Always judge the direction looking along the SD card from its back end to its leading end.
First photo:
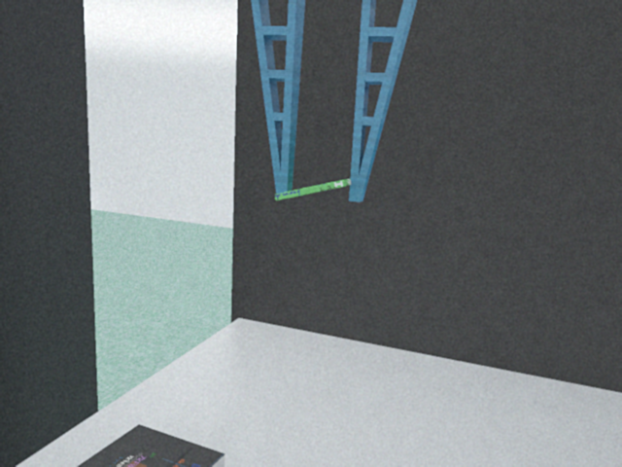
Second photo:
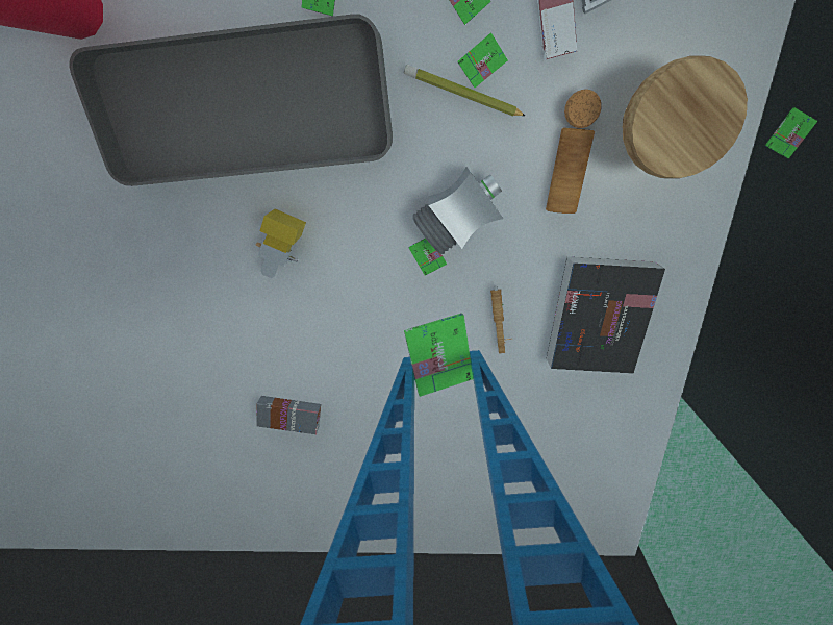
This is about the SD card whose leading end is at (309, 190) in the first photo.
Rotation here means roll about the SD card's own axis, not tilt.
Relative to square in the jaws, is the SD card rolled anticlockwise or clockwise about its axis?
clockwise

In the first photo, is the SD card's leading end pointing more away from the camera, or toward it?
toward
